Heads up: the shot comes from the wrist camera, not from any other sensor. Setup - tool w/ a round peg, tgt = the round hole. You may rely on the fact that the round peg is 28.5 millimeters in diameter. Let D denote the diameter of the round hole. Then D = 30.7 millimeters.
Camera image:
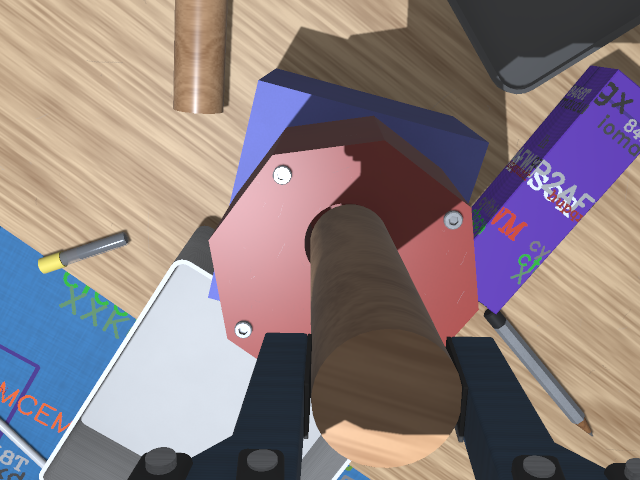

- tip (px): [349, 243]
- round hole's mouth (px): [346, 243]
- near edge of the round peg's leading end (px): [347, 204]
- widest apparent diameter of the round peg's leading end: 79 px
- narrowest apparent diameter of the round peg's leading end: 76 px
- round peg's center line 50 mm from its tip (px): [359, 284]
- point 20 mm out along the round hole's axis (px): [347, 261]
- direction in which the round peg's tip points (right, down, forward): [-0.02, -0.24, 0.97]
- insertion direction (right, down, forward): [0.02, -0.29, 0.96]
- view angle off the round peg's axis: 14°
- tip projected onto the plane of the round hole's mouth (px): [349, 239]
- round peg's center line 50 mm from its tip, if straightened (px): [353, 294]
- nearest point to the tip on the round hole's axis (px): [346, 247]
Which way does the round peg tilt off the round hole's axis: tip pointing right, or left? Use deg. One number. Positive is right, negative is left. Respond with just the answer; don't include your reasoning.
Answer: -2
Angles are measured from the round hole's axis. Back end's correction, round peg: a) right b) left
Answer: b
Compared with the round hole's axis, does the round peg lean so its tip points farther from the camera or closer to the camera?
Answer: farther
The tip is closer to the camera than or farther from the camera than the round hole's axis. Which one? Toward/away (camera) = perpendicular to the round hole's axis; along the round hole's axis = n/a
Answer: closer
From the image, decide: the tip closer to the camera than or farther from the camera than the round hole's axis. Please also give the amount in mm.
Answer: closer, 1.4 mm
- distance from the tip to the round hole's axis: 1.9 mm
